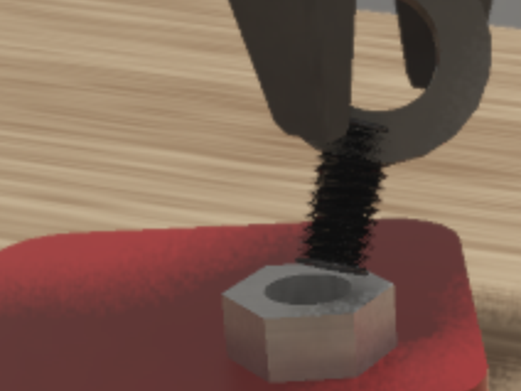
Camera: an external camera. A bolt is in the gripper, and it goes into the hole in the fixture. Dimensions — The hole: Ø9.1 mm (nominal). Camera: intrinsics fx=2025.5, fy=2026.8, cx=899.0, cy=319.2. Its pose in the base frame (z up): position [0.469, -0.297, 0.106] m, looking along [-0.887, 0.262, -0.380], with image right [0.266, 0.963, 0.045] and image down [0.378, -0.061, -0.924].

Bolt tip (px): [331, 269]
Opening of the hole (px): [308, 289]
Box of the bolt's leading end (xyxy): [294, 262, 367, 276]
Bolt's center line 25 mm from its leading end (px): [376, 41]
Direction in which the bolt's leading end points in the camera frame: [-0.18, 0.98, -0.06]
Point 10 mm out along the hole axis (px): [302, 200]
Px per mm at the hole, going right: 9.8
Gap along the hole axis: 2 mm
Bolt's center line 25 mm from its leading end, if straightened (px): [316, 40]
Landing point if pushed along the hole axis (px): [332, 287]
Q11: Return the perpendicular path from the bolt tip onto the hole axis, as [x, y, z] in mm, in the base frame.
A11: [0.0, -2.5, 0.0]
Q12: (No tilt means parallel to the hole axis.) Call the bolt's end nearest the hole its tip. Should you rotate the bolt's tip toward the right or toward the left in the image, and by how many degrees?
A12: Toward the right, 15°
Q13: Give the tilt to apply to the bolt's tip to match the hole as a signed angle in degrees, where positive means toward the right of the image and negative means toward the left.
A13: +15°
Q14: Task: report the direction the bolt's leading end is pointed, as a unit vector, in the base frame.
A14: [0.38, -0.25, -0.89]
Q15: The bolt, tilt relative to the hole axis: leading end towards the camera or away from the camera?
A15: Towards
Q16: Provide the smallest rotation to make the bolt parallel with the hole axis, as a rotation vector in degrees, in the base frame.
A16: [15, 23, 0]
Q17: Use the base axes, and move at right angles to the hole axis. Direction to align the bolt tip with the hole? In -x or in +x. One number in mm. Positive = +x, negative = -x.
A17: 0
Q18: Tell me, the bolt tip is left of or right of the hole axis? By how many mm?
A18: Right, 2 mm
